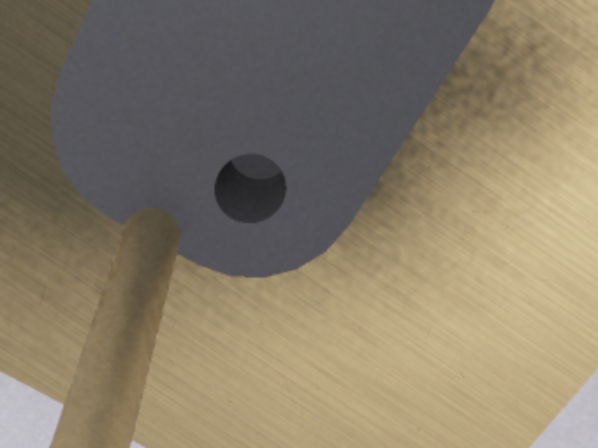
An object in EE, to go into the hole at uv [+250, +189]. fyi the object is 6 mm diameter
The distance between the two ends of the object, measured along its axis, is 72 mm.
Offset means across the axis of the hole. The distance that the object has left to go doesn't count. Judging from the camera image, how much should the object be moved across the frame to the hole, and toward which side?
8.0 mm toward the right

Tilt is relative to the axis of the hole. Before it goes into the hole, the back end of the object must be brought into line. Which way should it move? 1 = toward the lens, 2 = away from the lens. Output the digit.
1

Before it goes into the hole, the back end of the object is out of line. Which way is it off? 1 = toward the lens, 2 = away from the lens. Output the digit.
2

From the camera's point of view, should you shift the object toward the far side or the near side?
The near side

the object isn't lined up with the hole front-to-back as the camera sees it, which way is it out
back, away from the camera

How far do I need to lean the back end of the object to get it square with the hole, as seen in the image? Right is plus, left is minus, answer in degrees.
-3.0°

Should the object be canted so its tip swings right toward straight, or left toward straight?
Right
